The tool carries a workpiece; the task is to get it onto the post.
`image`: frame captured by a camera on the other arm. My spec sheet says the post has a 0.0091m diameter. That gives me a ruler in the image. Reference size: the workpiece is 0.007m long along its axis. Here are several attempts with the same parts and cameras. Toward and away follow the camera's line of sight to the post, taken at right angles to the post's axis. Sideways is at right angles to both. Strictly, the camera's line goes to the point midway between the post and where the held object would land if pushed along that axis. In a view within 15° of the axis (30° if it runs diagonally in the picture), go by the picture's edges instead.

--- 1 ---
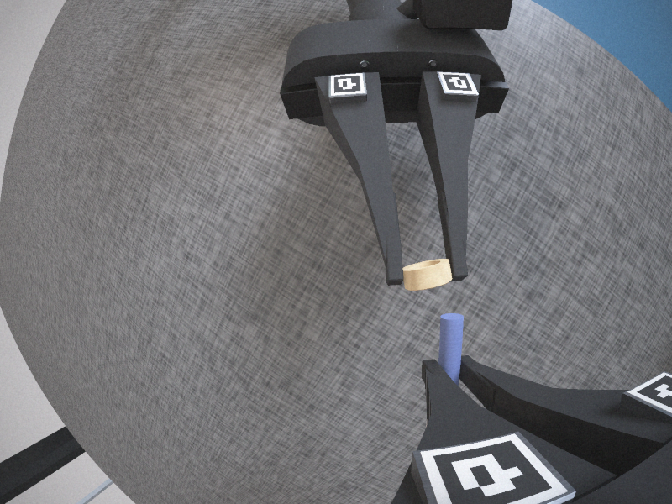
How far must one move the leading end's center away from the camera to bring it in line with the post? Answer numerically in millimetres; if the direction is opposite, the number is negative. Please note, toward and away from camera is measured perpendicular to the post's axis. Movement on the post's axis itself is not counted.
-1
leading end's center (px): (428, 283)
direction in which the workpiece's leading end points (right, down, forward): [0.23, 0.97, 0.04]

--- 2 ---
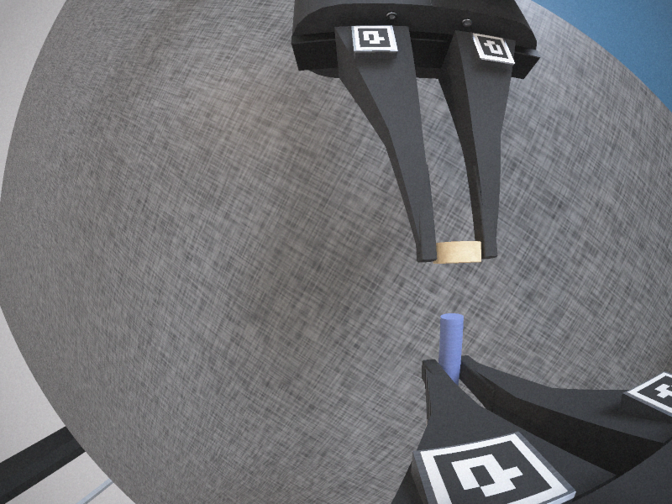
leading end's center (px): (457, 263)
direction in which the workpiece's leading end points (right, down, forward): [0.02, 1.00, -0.04]

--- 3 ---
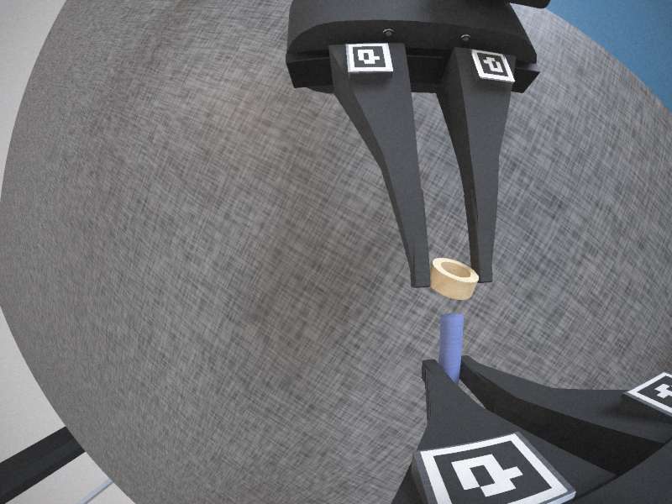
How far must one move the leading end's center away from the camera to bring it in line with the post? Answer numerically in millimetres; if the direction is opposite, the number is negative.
-1
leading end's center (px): (449, 286)
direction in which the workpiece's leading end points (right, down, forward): [-0.19, 0.90, 0.40]

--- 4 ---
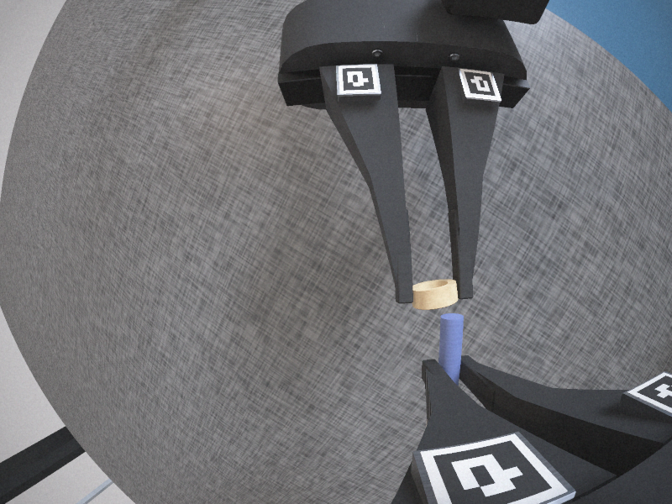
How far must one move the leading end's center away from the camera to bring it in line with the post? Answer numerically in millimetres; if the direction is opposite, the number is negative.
-5
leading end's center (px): (435, 302)
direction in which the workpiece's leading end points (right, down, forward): [0.18, 0.98, 0.05]

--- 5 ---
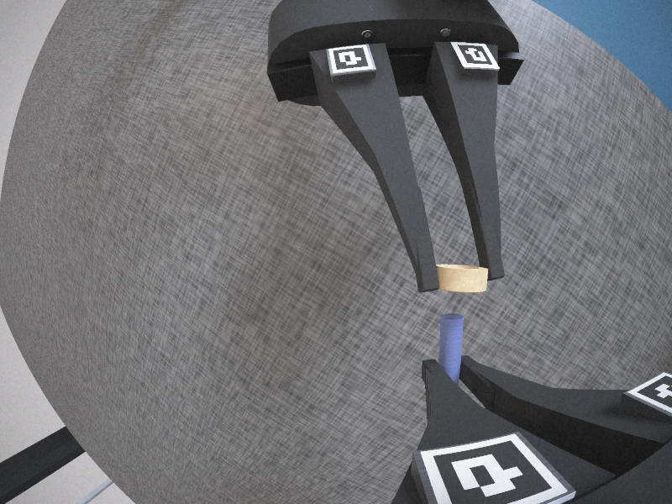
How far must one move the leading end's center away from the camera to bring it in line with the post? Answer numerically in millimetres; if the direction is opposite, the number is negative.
8
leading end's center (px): (460, 288)
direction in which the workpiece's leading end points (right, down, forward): [-0.05, 1.00, 0.05]

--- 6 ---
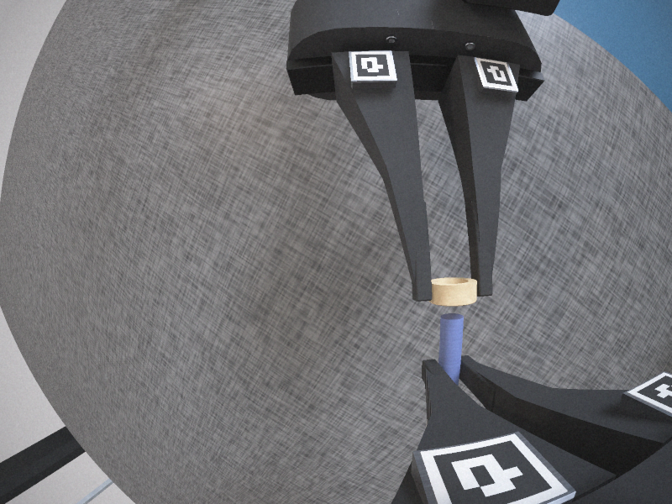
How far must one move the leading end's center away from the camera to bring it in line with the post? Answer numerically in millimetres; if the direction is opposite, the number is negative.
0
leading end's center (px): (452, 300)
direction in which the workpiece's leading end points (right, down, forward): [0.05, 1.00, 0.05]
